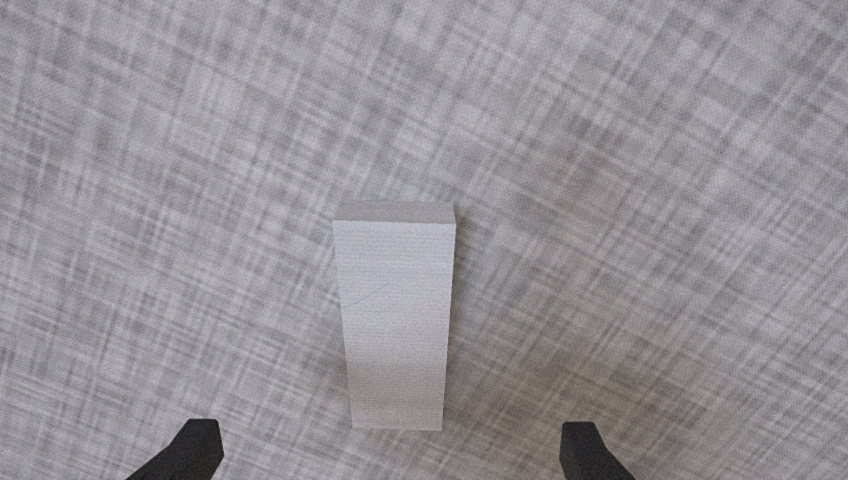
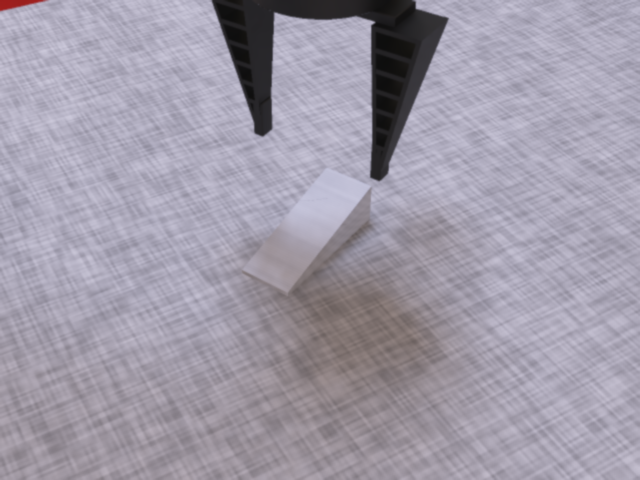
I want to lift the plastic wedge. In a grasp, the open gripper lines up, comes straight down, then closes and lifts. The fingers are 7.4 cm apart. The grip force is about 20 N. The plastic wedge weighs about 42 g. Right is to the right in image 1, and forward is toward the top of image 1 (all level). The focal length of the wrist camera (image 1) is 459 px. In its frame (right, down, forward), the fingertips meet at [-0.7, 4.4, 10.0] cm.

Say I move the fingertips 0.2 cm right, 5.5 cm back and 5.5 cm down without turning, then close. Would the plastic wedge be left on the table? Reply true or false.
true
